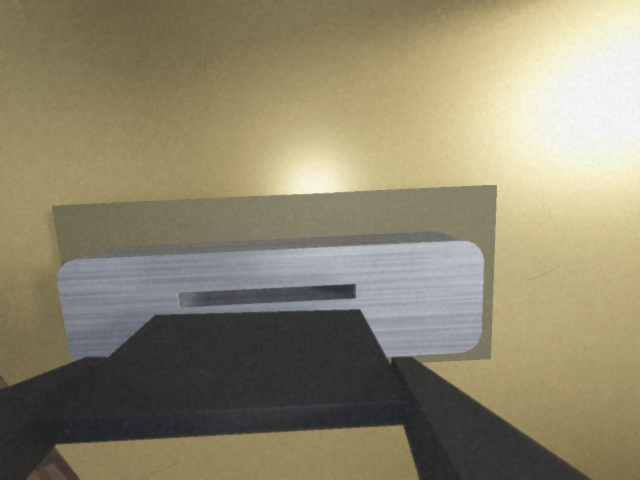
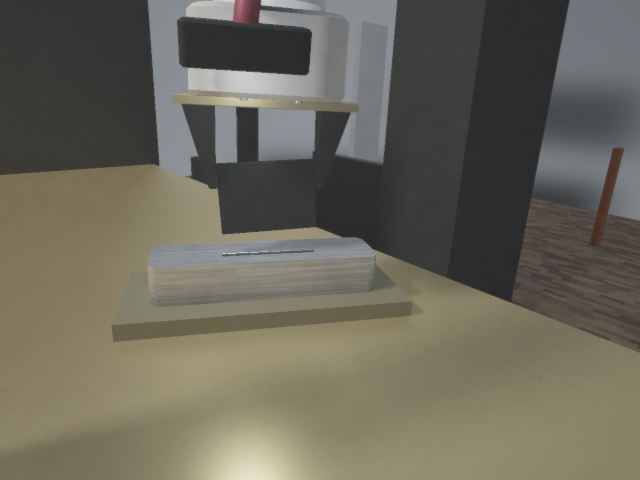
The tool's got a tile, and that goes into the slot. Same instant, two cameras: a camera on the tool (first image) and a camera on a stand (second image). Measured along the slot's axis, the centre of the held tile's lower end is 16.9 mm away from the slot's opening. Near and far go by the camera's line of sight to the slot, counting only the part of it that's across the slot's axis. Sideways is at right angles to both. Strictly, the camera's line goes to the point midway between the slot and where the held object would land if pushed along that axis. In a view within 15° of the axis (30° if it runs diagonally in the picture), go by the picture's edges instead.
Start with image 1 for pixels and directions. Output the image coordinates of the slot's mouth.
(267, 295)

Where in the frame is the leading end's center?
(260, 318)

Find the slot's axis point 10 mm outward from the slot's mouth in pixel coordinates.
(263, 304)

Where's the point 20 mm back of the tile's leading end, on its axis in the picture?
(252, 347)

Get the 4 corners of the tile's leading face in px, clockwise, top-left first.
(155, 314), (360, 308), (359, 323), (156, 329)

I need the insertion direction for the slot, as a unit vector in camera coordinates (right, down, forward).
[-0.02, -0.15, 0.99]

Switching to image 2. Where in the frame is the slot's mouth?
(269, 252)

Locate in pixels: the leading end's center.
(269, 229)

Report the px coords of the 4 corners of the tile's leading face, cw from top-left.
(221, 232), (314, 225), (316, 227), (221, 234)

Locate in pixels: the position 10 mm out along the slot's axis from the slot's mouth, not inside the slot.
(269, 239)

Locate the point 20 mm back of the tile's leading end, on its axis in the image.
(268, 203)

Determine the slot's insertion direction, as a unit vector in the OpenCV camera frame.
[-0.04, 0.95, 0.32]

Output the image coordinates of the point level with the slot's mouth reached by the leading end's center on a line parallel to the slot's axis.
(269, 251)

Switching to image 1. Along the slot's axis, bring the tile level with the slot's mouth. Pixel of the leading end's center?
(267, 301)

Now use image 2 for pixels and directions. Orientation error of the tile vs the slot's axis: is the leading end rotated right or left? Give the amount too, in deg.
3.4° right

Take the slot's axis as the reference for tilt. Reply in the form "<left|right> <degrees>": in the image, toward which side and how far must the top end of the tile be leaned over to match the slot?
right 3.4

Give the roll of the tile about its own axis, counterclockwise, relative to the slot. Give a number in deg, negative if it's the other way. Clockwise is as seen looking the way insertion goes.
-2.7

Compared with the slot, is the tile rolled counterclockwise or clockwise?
Clockwise

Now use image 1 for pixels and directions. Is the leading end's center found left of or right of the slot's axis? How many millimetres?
1.1 mm right
